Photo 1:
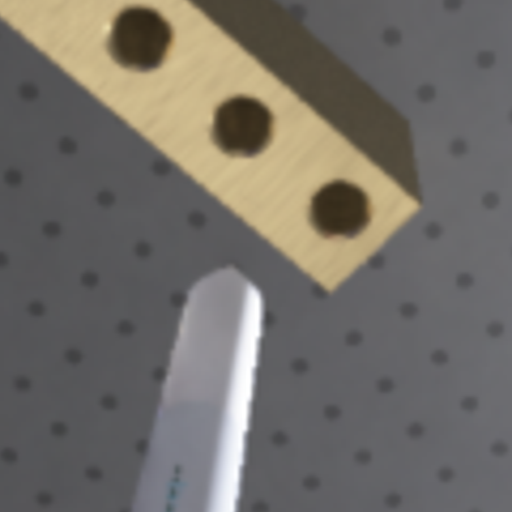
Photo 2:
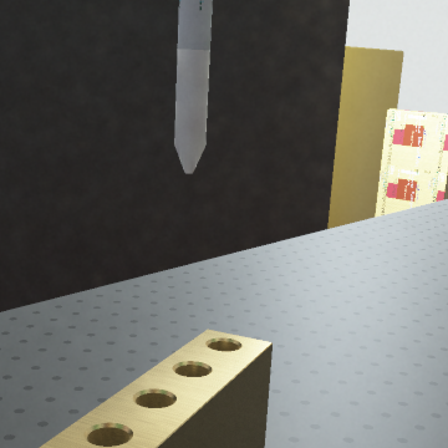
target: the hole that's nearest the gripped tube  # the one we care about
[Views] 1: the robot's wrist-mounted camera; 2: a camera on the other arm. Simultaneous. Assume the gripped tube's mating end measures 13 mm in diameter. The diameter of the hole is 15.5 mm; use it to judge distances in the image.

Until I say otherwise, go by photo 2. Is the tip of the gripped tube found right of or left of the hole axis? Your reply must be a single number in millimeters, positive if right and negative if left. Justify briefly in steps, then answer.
Tip at (188, 173), hole at (192, 368)
Gap along the axis ≈ 86.9 mm
Pushed straight in, it lands at (181, 365)
Its miss has a component of 11.5 px left
Scale that way ≈ 2.22 px/mm
Offset = 11.5 / 2.22 = 5.2 mm
=> -5.2

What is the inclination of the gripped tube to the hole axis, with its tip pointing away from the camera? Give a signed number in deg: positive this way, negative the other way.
0

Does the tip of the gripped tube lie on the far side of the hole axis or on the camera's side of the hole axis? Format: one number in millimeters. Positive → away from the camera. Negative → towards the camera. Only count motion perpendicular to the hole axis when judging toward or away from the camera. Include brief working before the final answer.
Photo 2: tip at (188, 173), hole at (192, 368)
Photo 1: tip at (230, 274), hole at (241, 126)
Let g be the gap along the axis, d the offset away from photo 2's camera, and s the offset to the right in photo 2
s ≈ -5.2 mm
In photo 2 it looks 81.2 mm out along the axis: 0.92 g + 0.4 d = 81.2
In photo 1 it looks 4.3 mm across the axis (right is positive): 1.0 d - 0.06 s = 4.3
Solving: g = 86.5 mm, d = 4.0 mm
=> 4.0
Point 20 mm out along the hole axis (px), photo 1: (234, 155)
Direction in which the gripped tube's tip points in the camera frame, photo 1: [0.00, -0.32, 0.95]
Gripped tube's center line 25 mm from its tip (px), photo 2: (191, 112)
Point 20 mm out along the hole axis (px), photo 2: (194, 327)
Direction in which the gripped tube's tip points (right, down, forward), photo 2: [-0.05, 0.95, 0.29]
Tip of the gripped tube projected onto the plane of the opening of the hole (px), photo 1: (261, 113)
